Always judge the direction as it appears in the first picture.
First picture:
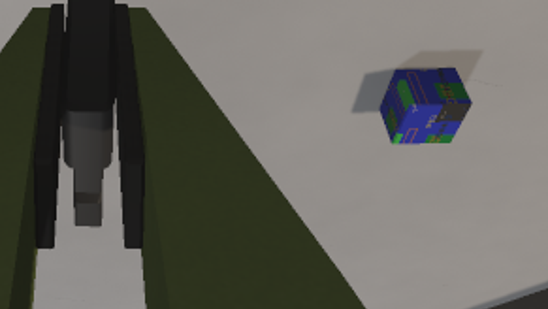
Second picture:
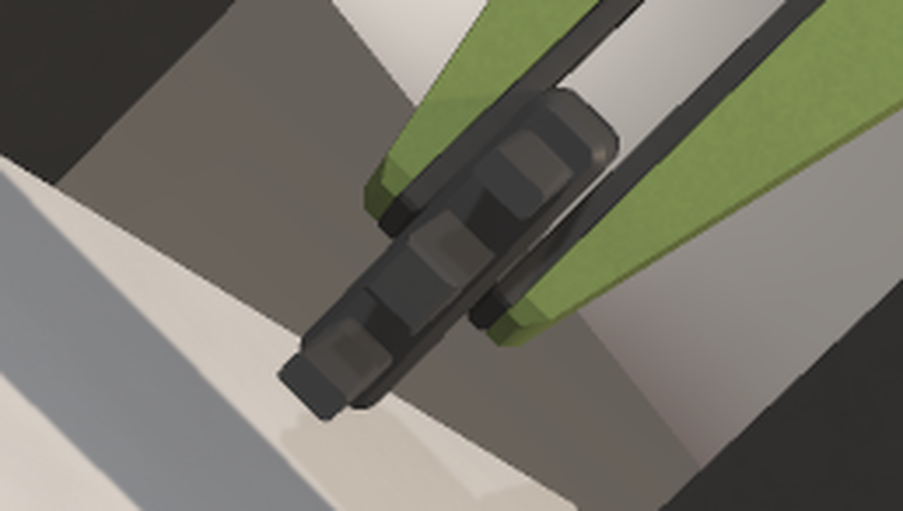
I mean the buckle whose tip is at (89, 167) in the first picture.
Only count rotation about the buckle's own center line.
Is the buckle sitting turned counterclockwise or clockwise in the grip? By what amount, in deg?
Clockwise, 2 degrees
